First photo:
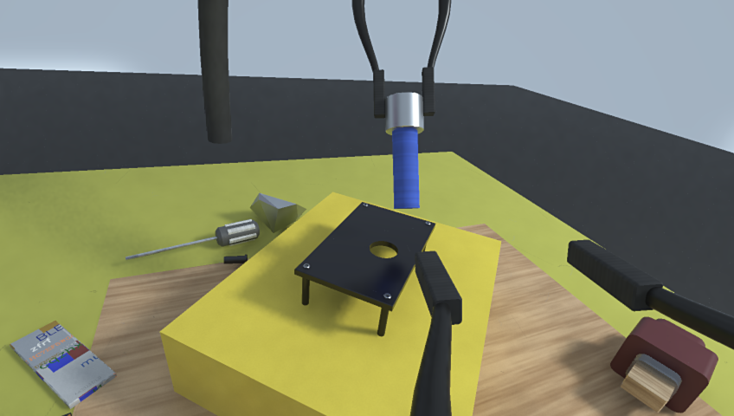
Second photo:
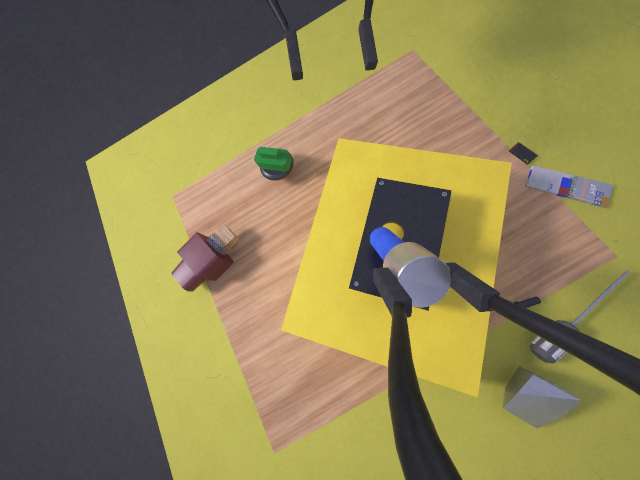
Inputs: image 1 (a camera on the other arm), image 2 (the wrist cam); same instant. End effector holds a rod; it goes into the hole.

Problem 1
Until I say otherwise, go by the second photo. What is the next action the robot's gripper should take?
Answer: Tilt the rod's upper end 10° left and 30° up in the image, pivoting on its lower end. Shift the rod 11.6 mm right and 12.1 mm up in the image. Then slide it straight in.
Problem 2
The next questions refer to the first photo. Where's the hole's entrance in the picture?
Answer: (383, 249)
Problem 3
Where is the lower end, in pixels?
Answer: (406, 208)
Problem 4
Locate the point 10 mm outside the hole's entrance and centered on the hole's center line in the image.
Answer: (385, 237)
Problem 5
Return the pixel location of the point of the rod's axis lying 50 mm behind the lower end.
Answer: (404, 137)
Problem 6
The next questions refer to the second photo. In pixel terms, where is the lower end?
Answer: (381, 238)
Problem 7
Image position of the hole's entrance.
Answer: (391, 232)
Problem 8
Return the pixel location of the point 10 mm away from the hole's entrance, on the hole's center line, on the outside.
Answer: (393, 229)
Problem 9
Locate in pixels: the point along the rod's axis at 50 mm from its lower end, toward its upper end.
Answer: (403, 261)
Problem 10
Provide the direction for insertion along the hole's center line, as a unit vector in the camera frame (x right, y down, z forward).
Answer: [0.17, 0.24, 0.96]
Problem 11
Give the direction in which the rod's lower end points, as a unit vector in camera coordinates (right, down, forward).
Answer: [-0.02, -0.28, 0.96]
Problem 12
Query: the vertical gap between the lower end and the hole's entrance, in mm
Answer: 28.8 mm
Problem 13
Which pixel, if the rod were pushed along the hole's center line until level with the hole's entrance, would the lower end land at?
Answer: (379, 246)
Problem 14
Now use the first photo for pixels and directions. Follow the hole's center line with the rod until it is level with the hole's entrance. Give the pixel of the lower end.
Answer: (400, 242)
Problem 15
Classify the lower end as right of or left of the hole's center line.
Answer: right
